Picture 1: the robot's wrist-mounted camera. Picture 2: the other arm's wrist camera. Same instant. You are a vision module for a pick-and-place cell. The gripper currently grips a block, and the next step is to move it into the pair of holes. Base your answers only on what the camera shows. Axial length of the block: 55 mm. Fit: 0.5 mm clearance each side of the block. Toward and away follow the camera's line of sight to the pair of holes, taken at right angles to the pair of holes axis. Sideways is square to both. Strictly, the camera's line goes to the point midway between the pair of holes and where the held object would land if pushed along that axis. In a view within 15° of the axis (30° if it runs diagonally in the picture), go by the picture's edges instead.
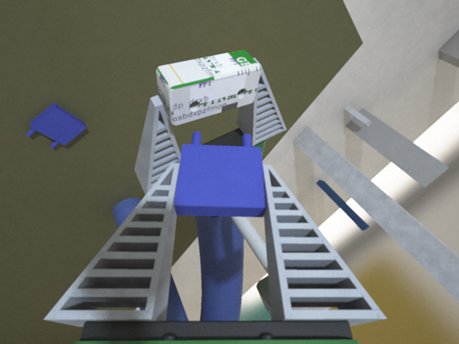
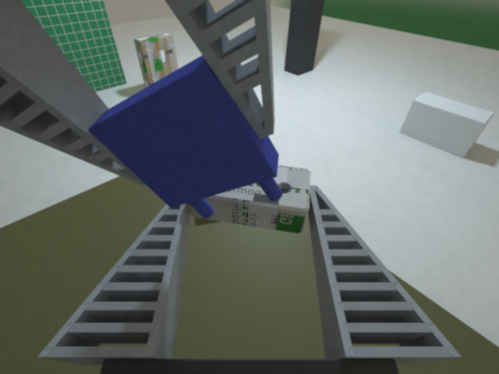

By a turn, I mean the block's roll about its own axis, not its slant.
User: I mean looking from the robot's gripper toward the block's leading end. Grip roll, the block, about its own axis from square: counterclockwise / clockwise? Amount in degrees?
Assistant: Clockwise, 2°

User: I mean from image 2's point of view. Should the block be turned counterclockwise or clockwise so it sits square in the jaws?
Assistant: Counterclockwise

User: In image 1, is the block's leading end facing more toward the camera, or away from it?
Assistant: Away
